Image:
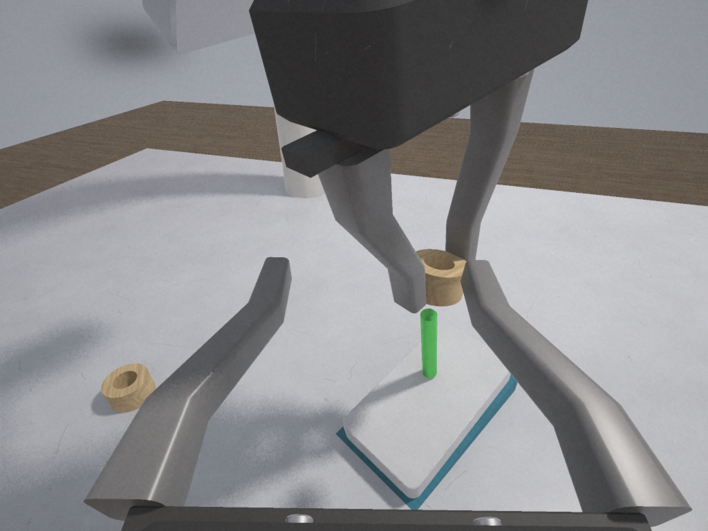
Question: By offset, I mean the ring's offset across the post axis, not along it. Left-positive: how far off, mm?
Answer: -2.2 mm
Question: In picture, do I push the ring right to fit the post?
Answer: No
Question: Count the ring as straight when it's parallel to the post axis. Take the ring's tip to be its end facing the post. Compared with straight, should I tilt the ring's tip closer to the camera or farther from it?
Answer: Farther from the camera.
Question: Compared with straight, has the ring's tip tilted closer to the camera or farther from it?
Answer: Closer to the camera.
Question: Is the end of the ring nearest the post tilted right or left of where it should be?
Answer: left
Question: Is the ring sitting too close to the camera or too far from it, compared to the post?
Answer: Too close
